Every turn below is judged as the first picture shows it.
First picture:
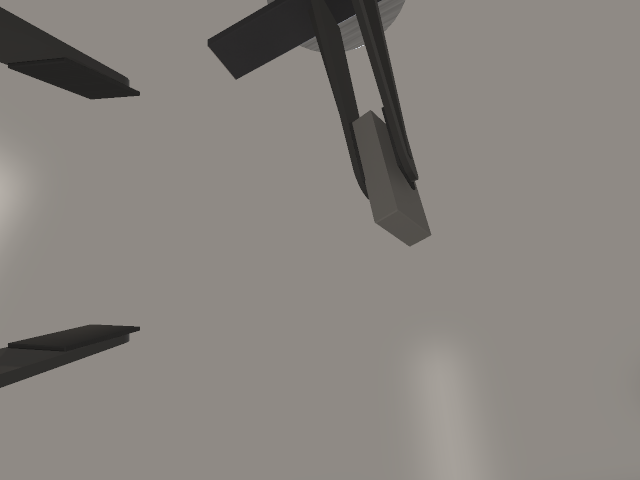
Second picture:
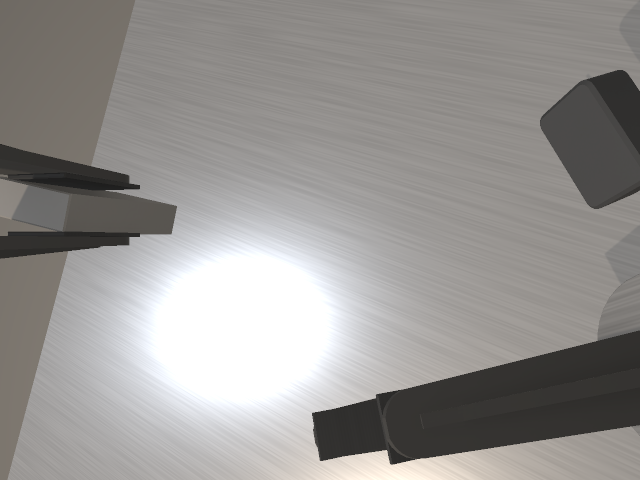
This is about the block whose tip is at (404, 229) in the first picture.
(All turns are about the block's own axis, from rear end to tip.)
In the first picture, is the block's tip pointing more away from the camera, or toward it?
toward

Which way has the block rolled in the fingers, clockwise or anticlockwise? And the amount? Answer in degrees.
13° anticlockwise

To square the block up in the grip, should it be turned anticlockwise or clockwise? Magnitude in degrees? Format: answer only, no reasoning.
13° clockwise
